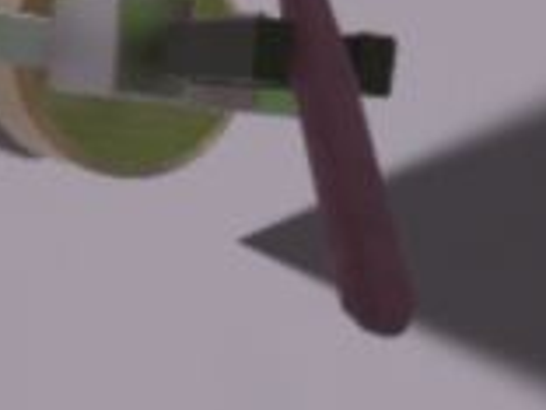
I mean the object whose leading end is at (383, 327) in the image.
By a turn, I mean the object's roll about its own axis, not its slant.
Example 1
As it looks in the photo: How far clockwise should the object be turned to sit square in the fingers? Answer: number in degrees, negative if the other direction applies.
-16

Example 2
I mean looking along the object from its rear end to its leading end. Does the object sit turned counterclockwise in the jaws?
Yes

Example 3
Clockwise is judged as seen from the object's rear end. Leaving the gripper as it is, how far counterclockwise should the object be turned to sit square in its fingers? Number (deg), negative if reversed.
-16

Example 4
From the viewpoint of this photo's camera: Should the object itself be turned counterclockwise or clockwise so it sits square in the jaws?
Counterclockwise
